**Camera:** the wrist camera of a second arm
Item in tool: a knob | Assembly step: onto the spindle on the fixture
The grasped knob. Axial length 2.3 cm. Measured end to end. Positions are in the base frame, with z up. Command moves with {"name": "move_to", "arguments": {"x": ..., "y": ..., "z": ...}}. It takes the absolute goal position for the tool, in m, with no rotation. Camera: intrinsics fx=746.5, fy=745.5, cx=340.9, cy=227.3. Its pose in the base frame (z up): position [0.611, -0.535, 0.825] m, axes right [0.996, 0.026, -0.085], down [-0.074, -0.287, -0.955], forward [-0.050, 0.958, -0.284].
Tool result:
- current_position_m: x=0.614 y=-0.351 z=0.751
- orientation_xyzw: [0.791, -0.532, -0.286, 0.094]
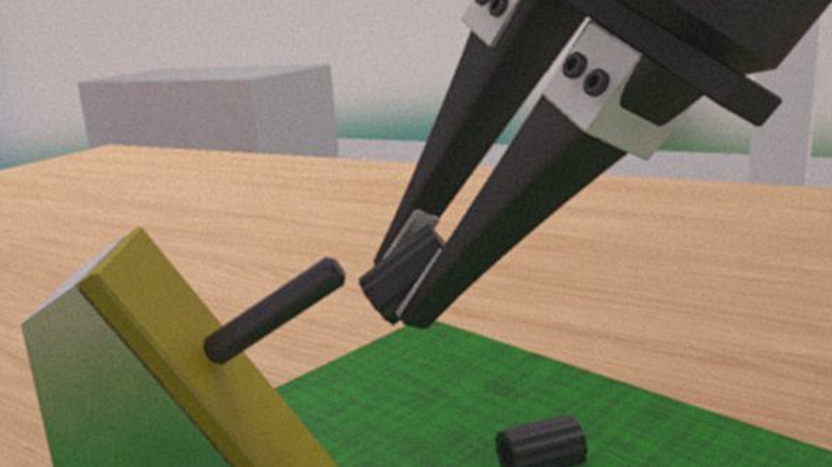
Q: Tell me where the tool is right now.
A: x=0.614 y=-0.351 z=0.751
